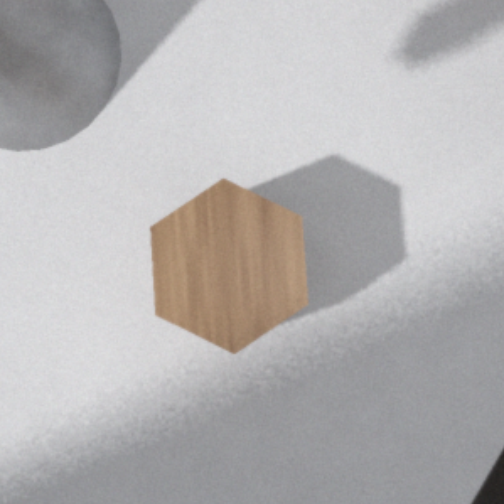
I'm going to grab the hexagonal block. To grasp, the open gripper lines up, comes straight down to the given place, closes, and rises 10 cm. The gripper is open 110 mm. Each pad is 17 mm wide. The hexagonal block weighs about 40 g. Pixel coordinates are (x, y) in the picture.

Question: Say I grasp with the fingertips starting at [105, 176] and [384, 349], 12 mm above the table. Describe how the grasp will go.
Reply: It's held firmly, and lifts cleanly.
